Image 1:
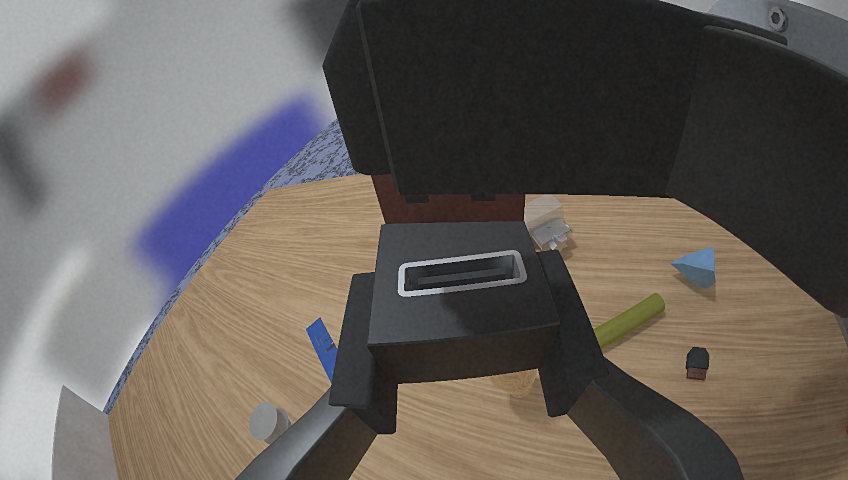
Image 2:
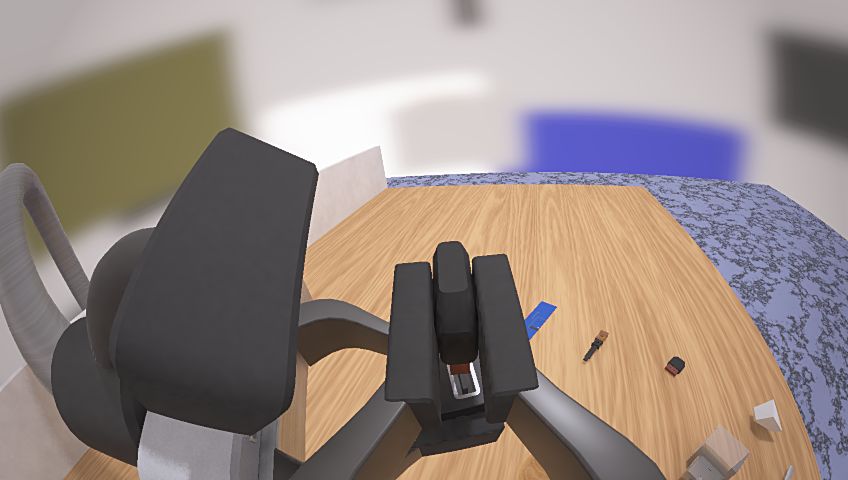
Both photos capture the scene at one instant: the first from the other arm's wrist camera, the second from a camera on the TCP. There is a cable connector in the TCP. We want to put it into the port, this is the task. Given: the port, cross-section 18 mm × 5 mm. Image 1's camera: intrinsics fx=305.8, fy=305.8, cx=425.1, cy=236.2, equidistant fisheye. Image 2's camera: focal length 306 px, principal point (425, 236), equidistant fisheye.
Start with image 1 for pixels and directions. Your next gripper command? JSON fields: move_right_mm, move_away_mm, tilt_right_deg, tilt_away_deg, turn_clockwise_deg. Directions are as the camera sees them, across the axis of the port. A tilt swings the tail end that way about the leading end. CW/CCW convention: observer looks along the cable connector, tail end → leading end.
{"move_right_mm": 0.1, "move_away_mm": 0.0, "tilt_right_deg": 0, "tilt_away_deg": 0, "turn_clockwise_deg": -9}
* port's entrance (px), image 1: (461, 273)
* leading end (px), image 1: (454, 212)
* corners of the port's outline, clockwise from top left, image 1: (404, 267), (514, 254), (521, 277), (404, 291)
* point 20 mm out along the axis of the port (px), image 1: (448, 158)
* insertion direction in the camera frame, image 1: [0.15, 0.73, 0.67]
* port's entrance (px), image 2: (459, 365)
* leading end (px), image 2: (457, 342)
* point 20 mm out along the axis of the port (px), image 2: (456, 325)
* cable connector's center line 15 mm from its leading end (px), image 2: (454, 305)
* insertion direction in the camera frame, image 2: [0.12, 0.77, 0.62]
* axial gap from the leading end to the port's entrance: 12 mm
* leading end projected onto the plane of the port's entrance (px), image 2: (459, 364)
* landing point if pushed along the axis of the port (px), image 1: (460, 273)
